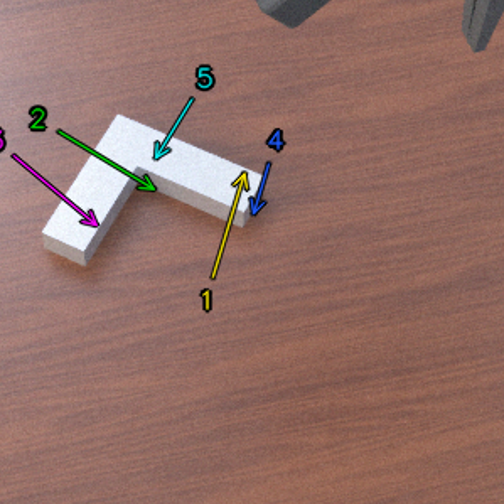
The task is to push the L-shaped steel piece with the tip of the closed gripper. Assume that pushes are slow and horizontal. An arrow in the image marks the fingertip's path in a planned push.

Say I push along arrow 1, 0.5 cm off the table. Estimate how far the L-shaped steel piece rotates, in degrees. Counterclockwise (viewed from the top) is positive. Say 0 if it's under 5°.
30
